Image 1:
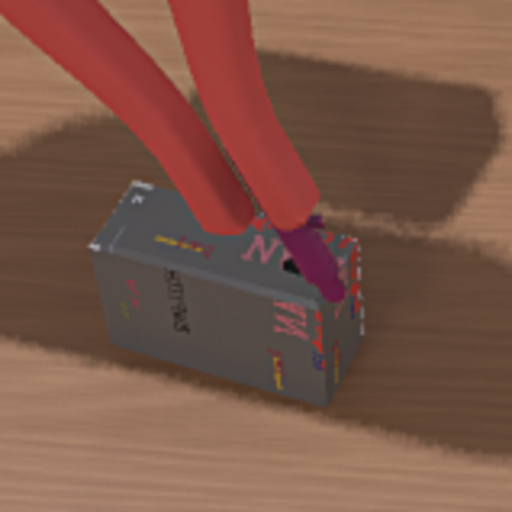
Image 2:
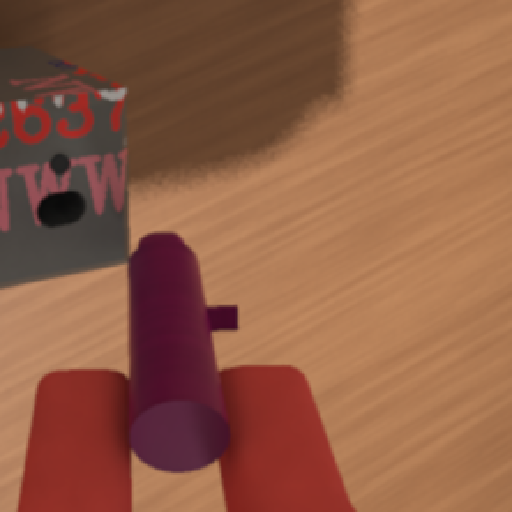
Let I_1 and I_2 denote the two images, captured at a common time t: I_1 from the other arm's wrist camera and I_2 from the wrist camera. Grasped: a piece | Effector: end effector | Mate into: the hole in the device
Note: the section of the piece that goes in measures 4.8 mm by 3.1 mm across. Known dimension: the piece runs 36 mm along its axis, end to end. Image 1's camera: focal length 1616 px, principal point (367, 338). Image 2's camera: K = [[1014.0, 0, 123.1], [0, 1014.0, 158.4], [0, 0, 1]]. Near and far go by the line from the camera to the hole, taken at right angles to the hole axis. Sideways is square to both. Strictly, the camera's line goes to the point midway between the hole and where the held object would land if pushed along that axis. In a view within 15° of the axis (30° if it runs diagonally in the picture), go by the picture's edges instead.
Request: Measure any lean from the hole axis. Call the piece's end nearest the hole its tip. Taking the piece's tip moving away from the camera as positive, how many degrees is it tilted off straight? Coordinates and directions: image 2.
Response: 18°
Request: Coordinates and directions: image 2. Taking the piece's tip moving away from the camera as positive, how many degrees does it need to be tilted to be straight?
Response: -18°
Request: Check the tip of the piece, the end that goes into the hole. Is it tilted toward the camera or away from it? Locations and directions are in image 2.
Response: Away from it
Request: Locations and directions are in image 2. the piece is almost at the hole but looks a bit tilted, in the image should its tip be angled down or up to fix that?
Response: its tip should be angled down.
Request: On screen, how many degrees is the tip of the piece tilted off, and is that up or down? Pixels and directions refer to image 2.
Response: 17°, up
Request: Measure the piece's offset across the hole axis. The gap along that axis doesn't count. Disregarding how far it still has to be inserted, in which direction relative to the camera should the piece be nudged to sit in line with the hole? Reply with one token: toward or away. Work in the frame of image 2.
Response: toward
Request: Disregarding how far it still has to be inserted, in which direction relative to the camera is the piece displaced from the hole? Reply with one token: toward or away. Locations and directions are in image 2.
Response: away
